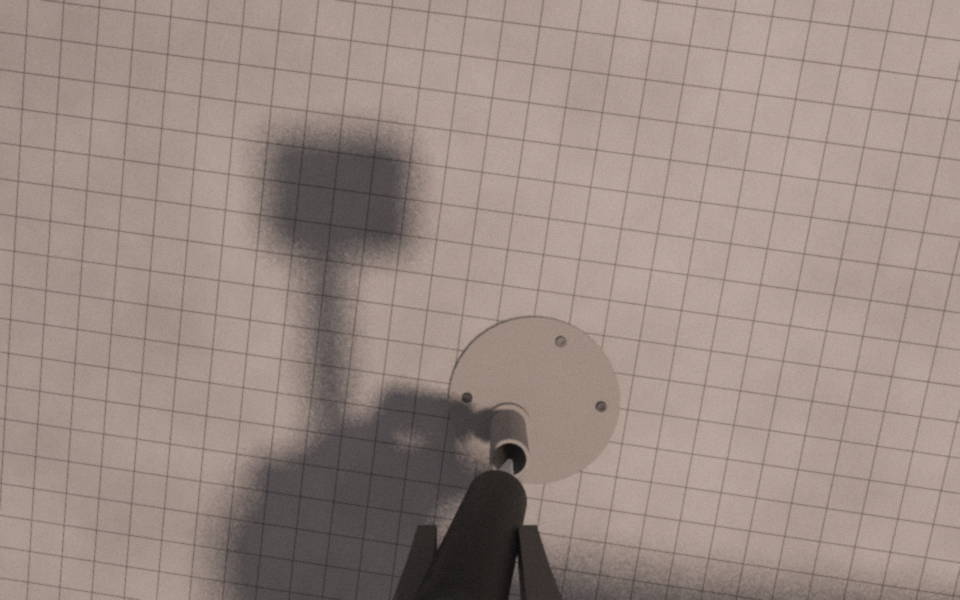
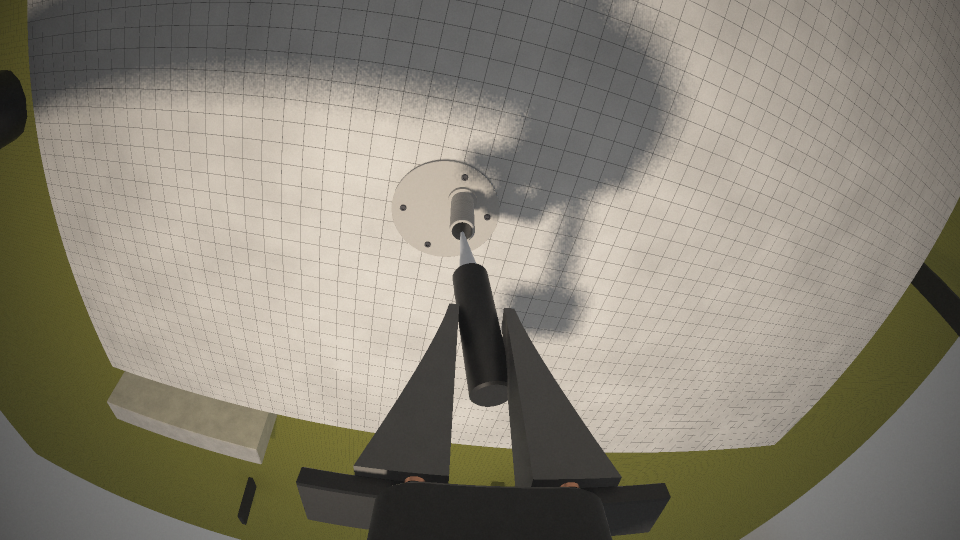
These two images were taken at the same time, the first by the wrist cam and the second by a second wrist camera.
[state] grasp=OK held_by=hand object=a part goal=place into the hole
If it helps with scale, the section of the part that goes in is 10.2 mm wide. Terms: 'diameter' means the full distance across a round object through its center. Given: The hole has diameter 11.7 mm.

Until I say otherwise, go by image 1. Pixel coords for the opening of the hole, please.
x=509, y=459

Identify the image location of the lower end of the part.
x=509, y=461

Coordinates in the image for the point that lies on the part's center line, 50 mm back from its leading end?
x=490, y=518

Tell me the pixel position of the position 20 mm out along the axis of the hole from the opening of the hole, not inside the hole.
x=510, y=482

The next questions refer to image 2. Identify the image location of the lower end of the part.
x=462, y=233

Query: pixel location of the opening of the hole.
x=462, y=231

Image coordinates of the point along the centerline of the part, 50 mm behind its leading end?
x=473, y=296

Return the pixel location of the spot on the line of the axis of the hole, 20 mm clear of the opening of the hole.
x=462, y=251

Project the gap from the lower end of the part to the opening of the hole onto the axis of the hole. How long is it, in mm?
2 mm

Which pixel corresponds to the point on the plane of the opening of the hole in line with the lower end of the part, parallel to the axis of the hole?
x=462, y=231

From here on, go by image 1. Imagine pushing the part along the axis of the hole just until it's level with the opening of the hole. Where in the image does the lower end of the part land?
x=509, y=459

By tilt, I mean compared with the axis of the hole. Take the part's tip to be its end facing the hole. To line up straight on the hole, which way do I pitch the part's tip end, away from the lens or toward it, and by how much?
Toward the lens, 5°

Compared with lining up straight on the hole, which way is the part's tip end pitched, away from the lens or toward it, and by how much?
Away from the lens, 5°

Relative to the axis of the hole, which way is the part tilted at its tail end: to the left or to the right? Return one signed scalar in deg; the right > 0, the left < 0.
-6

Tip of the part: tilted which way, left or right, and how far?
6° to the right
